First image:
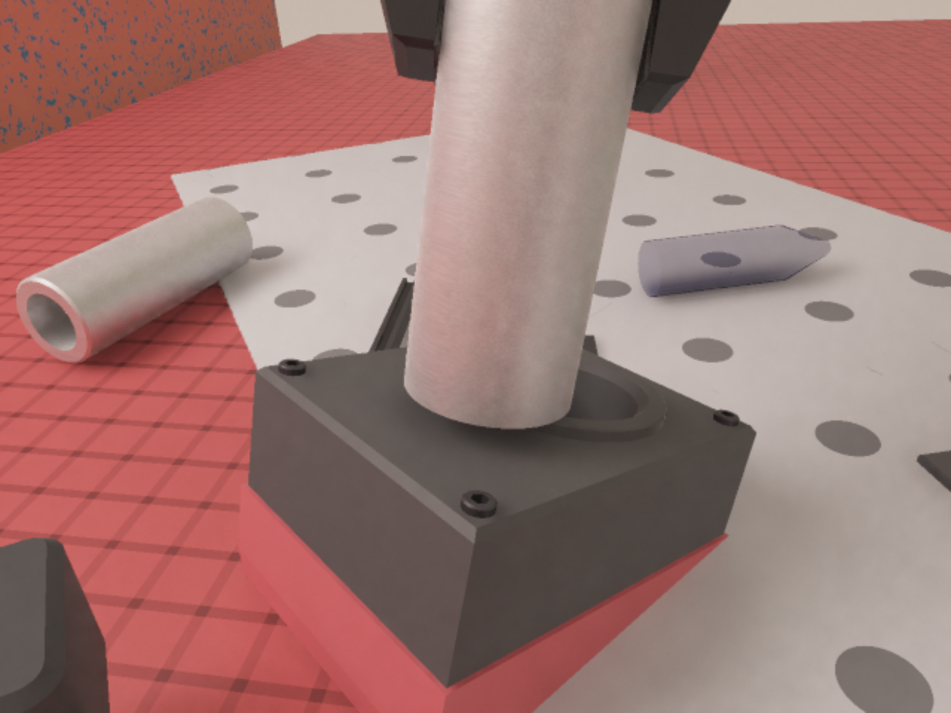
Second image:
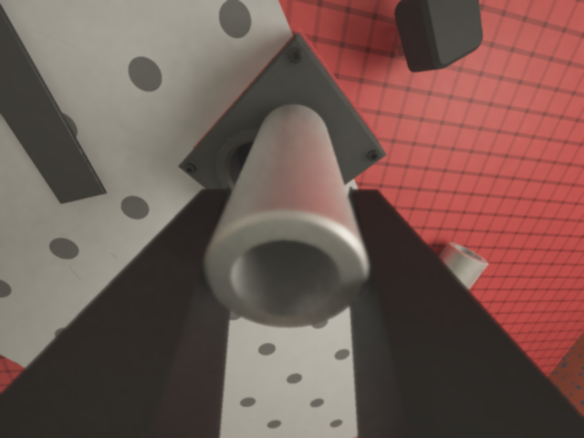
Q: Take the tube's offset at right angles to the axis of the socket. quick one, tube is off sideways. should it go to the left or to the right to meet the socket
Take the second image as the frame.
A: to the left

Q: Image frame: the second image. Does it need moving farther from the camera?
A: Yes.

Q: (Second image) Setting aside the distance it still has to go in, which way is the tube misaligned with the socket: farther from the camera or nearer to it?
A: Nearer

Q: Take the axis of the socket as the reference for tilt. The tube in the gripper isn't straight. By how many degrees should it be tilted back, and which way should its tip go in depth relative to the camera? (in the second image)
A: 2°, tip toward the camera

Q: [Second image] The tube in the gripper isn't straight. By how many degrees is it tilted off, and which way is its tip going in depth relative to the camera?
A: 2°, tip away from the camera

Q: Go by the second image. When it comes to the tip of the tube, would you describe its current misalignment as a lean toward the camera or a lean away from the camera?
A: Away
